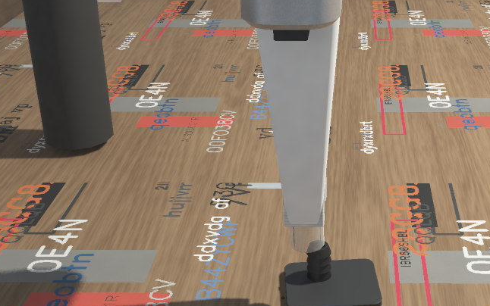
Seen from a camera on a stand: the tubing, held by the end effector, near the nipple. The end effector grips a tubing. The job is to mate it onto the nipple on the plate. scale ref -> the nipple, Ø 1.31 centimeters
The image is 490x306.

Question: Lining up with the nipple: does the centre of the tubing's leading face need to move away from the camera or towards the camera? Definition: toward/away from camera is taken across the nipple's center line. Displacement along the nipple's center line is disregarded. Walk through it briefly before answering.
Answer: Bottom at (307, 244), nipple at (318, 245)
Gap along the axis ≈ 12.0 mm
Pushed straight on, it lands at (308, 264)
Its miss has a component of 19.0 px towards the camera
Scale that way ≈ 1.05 px/mm
Offset = 19.0 / 1.05 = 18.1 mm
So: Away
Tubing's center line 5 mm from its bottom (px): (307, 235)
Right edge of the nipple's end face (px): (328, 245)
